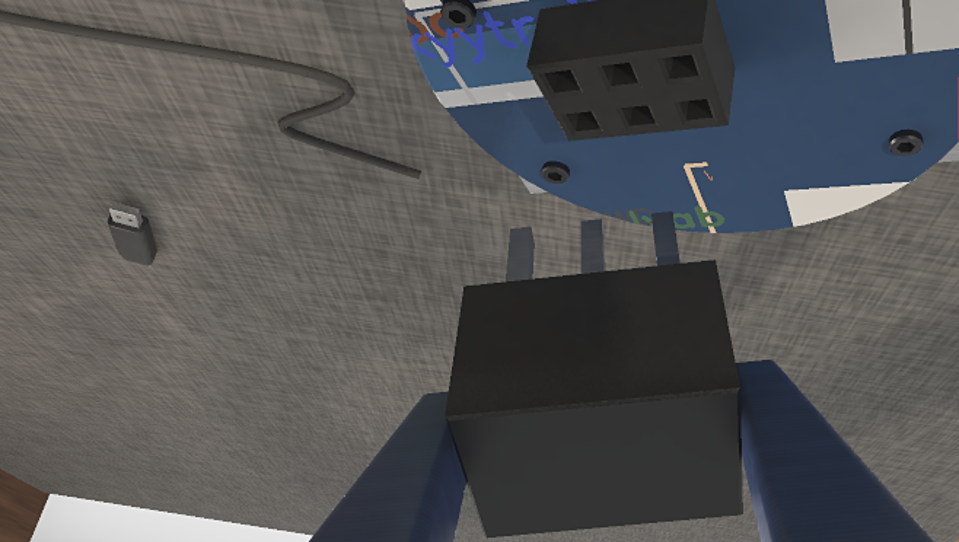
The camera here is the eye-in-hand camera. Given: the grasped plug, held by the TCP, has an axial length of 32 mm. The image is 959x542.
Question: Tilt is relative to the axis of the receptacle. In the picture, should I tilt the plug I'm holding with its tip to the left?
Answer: No

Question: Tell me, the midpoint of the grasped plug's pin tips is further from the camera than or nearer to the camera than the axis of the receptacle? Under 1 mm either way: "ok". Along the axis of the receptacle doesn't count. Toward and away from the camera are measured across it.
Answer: nearer

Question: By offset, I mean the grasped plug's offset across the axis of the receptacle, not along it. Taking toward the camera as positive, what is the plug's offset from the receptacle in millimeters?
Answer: 2.5 mm

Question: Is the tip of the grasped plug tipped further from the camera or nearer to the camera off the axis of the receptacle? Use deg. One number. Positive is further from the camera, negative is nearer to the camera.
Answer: 24

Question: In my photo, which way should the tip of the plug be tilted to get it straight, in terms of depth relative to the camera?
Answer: Toward the camera

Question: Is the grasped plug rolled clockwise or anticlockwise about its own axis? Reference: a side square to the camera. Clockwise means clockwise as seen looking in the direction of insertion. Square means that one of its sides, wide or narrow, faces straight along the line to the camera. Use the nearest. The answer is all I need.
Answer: anticlockwise

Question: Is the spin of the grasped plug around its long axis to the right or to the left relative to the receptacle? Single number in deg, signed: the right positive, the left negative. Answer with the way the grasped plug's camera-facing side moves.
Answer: 11

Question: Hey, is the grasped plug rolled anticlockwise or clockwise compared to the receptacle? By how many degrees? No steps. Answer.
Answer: 11° clockwise
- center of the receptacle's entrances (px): (629, 98)
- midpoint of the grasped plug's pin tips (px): (596, 257)
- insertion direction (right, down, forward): [0.15, -0.89, 0.42]
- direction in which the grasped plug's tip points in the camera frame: [-0.03, -0.66, 0.75]
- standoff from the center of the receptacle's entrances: 25.8 mm
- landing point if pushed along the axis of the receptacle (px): (627, 84)
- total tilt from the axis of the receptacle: 25°
